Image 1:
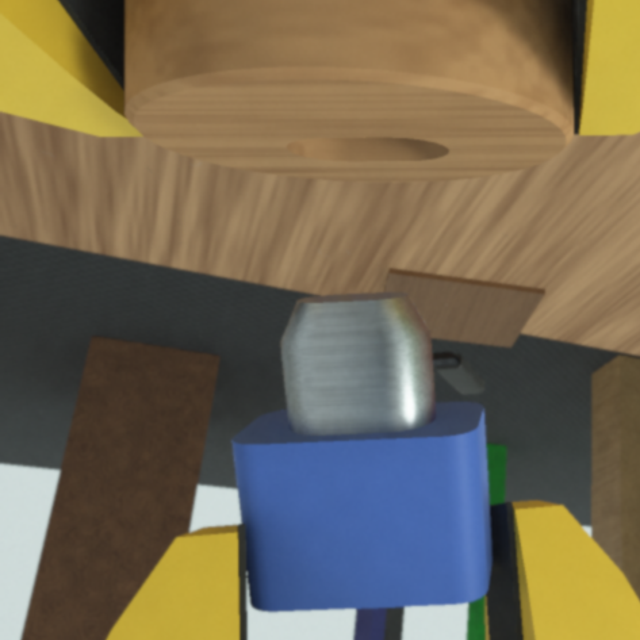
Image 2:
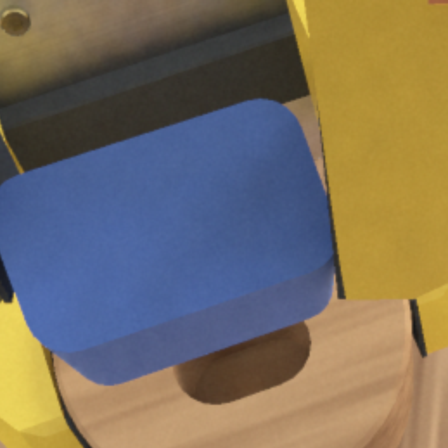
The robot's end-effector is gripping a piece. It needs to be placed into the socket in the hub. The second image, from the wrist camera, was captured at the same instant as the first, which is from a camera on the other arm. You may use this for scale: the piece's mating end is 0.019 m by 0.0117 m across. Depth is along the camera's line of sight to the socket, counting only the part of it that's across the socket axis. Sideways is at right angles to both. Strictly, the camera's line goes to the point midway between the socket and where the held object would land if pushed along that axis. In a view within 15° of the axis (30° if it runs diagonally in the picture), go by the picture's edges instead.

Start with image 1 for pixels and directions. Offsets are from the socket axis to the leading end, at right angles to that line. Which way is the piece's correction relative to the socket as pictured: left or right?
Right

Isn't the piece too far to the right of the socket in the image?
No

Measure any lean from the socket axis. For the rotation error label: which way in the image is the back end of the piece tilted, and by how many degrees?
Right, 5°

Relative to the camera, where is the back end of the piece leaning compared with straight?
Away from the camera

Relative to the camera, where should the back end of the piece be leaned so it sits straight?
Toward the camera
